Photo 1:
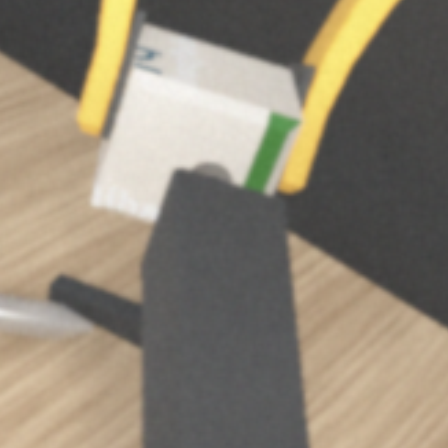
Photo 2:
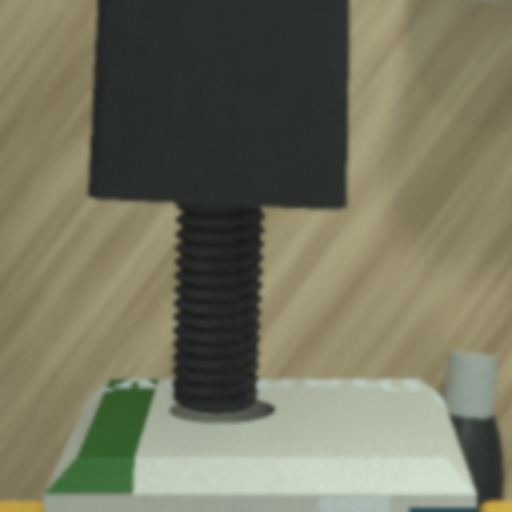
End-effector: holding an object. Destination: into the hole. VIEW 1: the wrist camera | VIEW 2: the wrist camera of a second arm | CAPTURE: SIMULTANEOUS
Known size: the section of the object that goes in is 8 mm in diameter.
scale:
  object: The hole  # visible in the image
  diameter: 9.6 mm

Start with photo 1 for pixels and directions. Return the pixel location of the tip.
x=209, y=192
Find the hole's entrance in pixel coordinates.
x=208, y=183
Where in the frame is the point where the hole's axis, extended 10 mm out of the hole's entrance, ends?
x=210, y=207
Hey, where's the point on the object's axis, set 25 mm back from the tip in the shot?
x=212, y=244
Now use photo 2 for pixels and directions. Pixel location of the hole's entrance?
x=222, y=409
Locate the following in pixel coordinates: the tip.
x=214, y=398
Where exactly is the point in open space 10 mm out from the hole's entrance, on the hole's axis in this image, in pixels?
x=221, y=300
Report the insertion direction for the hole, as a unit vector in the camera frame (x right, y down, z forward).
[0.00, 0.97, 0.23]
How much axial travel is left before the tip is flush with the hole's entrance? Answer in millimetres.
1 mm
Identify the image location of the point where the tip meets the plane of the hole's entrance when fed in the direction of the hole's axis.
x=214, y=404
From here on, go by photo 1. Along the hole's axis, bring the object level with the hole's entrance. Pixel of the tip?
x=209, y=191
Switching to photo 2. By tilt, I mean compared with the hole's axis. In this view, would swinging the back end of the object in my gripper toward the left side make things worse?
No
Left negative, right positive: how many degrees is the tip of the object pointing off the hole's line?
-2°
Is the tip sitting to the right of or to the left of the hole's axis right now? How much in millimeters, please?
1 mm left
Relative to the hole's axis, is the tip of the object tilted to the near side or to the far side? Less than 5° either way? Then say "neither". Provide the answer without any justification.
Far side
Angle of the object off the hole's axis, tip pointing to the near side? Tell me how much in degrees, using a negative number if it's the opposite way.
-7
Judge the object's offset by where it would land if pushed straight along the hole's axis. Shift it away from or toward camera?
Toward
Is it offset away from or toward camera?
Away
